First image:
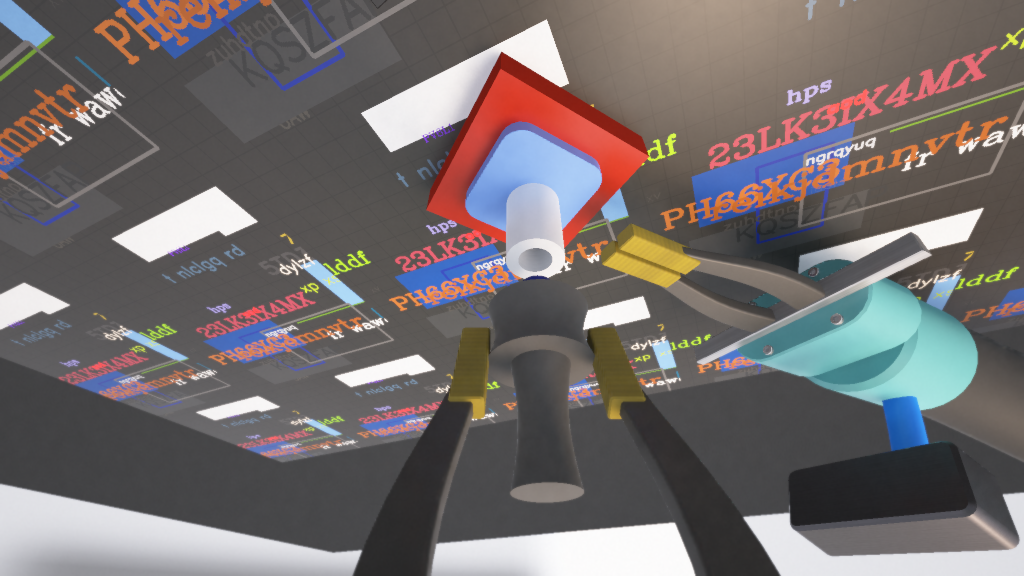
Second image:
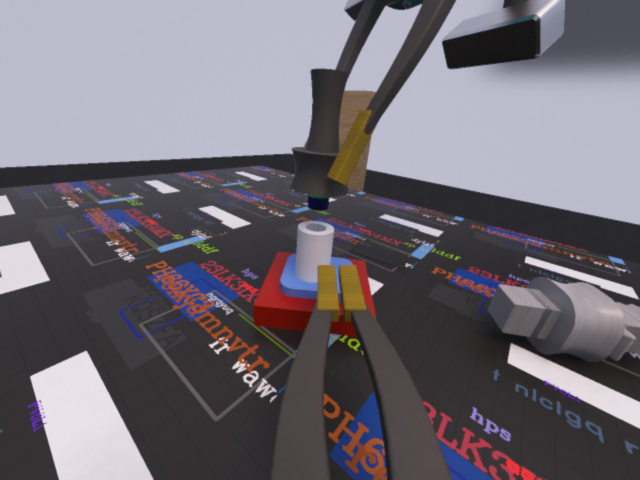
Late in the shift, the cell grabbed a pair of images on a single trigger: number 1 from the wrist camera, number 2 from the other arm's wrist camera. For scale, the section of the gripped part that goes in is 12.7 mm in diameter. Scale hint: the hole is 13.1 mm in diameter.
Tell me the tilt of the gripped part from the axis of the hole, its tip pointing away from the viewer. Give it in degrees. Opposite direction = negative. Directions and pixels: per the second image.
0
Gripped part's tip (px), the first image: (536, 286)
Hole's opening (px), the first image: (535, 260)
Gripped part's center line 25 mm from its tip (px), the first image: (539, 345)
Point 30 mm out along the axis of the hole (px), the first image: (538, 324)
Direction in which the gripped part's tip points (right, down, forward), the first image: [0.00, -0.76, 0.64]
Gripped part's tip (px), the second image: (317, 207)
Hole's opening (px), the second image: (316, 227)
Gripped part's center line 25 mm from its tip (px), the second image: (321, 164)
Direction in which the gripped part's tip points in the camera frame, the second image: [-0.09, 0.91, 0.42]
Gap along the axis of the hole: 13 mm
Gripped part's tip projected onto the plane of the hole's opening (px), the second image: (316, 227)
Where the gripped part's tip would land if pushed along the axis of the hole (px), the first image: (535, 260)
